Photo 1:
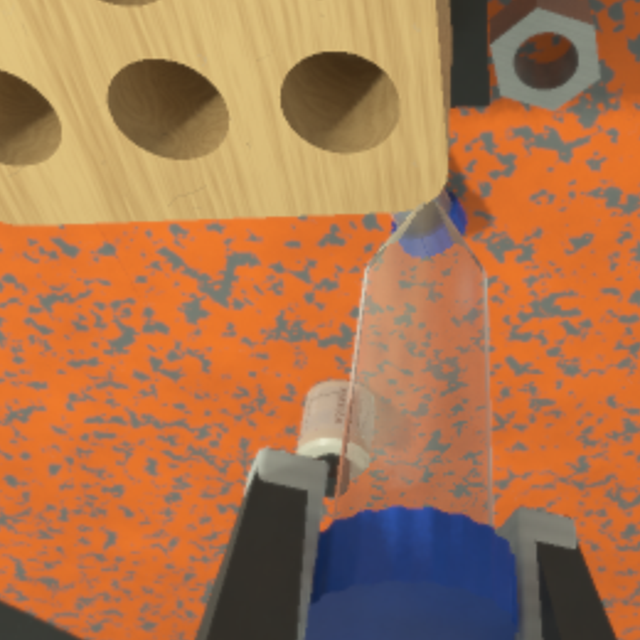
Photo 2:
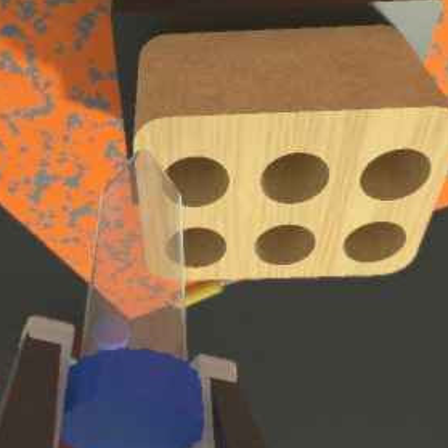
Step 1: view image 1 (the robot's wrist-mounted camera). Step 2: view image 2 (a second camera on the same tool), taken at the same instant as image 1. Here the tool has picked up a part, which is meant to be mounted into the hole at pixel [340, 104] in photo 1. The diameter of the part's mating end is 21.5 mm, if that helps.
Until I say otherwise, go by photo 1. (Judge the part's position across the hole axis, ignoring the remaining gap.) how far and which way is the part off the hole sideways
18.9 mm right
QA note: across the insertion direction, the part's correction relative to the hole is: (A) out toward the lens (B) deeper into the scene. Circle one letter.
A
